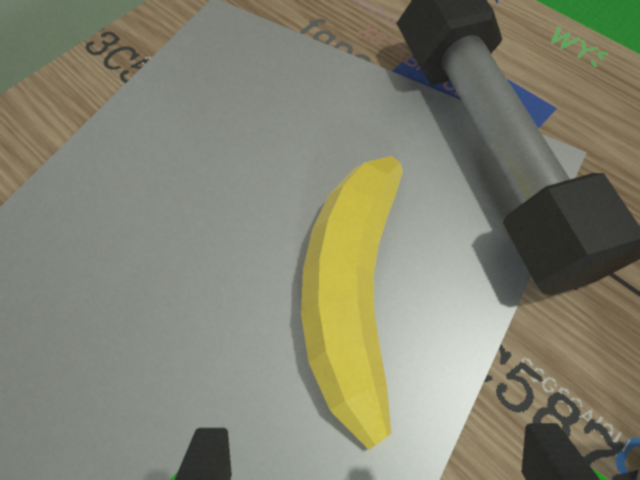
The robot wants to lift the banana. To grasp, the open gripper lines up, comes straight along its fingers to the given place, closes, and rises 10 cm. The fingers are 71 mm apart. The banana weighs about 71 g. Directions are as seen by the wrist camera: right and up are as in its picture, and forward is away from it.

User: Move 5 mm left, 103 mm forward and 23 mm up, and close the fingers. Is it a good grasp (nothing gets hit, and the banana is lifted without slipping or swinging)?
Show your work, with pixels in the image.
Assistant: Open fingertips: (261, 302) and (415, 299)
Their height above the table: 8 mm
Way in: clear.
The fingers overlap it by 30 mm from their tips.
Width at the pads: 32 mm
Once gripped, the pads press on it head-on.
Weight: about 71 g
Center of mass: (349, 275)
The pads can hold that.
Answer: Yes.

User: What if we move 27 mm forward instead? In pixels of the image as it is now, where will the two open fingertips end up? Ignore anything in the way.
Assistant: (247, 411) and (483, 408)

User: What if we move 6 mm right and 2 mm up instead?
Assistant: (253, 443) and (545, 440)

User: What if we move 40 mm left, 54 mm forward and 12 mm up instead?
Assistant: (148, 351) and (345, 348)

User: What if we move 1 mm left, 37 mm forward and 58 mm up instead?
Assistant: (248, 222) and (469, 217)

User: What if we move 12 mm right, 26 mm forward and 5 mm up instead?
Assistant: (287, 395) and (526, 392)

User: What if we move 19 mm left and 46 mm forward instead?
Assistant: (201, 392) and (409, 388)

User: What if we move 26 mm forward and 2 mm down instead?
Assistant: (246, 420) and (485, 416)
